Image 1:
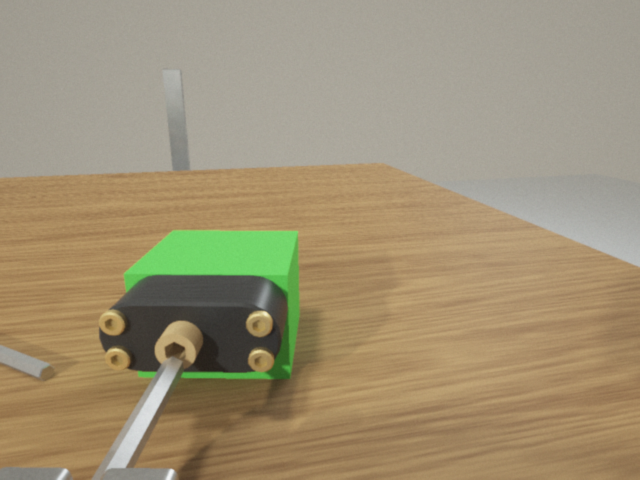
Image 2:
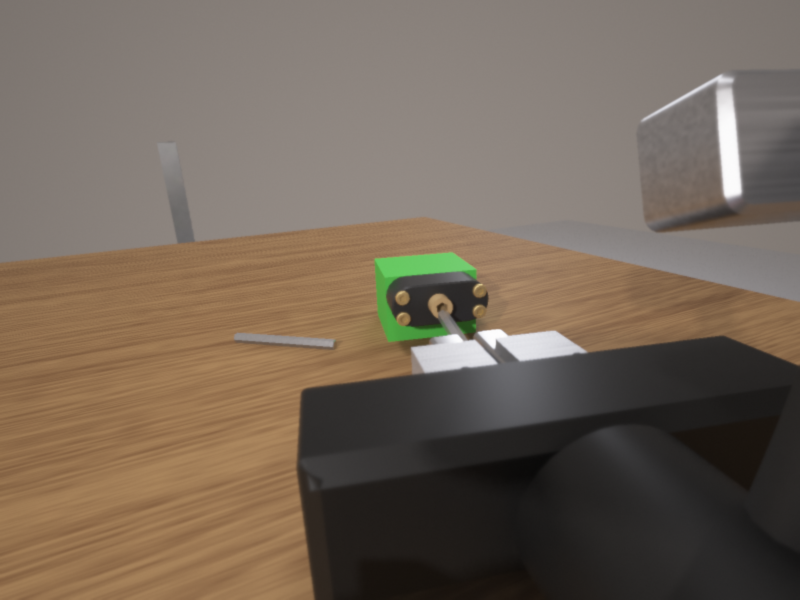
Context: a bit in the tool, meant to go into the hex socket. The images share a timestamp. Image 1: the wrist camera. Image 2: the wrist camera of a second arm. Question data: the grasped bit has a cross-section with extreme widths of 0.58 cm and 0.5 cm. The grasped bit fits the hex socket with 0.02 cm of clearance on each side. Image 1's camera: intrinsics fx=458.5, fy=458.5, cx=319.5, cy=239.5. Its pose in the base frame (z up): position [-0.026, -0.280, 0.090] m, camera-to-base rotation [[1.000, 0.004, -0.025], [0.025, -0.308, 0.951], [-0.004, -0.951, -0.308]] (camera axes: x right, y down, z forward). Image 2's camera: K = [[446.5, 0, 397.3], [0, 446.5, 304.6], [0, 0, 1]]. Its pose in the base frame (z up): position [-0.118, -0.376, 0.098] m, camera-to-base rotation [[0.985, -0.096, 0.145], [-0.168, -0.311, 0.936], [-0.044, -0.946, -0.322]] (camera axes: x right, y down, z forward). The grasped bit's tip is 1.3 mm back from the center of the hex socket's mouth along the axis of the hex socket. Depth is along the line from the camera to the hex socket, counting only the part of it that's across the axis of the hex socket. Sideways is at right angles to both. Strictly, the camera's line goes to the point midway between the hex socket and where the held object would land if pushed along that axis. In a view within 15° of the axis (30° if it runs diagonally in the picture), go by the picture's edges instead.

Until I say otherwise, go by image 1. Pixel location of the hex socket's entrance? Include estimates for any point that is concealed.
(175, 352)

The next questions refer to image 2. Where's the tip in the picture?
(442, 314)

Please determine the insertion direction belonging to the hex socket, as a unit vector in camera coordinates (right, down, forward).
[-0.17, -0.31, 0.94]

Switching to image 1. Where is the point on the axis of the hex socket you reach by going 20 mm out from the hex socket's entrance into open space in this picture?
(145, 402)

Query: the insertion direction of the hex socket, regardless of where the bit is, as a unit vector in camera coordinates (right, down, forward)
[0.03, -0.31, 0.95]

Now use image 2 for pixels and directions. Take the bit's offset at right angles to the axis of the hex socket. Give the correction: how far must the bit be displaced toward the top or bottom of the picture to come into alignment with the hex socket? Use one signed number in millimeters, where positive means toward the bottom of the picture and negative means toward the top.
-3 mm

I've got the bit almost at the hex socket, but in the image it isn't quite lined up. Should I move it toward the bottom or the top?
top

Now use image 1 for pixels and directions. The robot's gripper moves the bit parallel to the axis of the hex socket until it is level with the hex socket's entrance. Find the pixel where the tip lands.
(175, 362)

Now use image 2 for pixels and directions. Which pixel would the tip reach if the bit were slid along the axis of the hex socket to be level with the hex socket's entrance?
(442, 314)

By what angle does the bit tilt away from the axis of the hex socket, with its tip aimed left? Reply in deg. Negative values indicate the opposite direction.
-1

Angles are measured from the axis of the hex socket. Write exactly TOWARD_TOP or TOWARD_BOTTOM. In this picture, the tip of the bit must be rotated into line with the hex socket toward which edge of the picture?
TOWARD_BOTTOM

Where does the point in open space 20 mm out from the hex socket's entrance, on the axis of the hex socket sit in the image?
(453, 322)

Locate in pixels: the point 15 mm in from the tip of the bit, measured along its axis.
(450, 327)

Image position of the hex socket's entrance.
(442, 308)

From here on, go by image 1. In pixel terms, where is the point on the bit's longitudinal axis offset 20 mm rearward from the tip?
(142, 421)

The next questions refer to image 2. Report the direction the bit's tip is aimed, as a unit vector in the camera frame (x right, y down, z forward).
[-0.15, -0.35, 0.92]

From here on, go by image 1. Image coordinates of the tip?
(174, 365)
